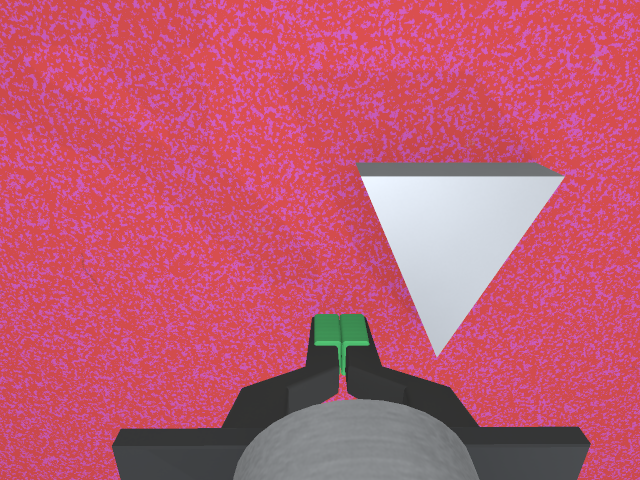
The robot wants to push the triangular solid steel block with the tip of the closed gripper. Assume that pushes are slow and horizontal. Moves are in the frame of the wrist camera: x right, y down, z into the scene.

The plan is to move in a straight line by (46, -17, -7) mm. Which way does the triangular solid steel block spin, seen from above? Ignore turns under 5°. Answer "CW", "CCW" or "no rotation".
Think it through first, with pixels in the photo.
The push goes from (338, 329) to (466, 286).
In the photo, it goes mostly right.
The center of mass is at (445, 234). Projected to the push's height, it's at (448, 238).
The push's line passes below the center of mass.
Pushing right, below the center of mass, turns it counterclockwise.
Answer: CCW

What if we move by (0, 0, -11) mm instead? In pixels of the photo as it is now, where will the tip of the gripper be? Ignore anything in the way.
(339, 336)
